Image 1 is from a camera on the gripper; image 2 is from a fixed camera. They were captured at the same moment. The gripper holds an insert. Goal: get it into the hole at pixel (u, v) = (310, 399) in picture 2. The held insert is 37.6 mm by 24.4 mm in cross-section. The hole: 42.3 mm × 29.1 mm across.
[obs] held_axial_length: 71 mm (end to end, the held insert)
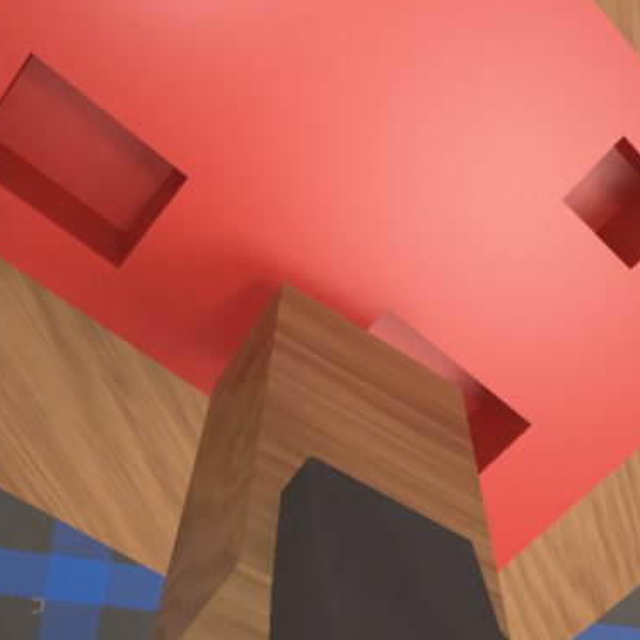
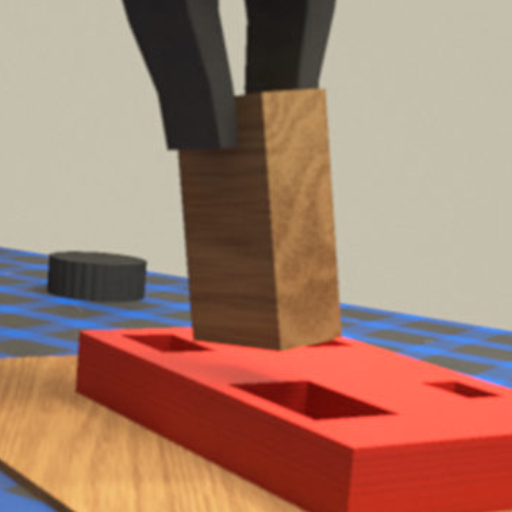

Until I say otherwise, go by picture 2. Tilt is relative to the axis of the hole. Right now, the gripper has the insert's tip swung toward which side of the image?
Right
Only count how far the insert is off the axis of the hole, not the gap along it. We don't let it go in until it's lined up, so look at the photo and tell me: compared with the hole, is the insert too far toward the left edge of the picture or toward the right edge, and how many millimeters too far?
Toward the left edge, 14 mm
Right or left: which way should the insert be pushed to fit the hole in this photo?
It should be pushed to the right.
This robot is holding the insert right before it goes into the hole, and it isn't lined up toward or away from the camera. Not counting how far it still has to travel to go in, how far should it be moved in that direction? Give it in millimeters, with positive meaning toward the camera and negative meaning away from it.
+19 mm
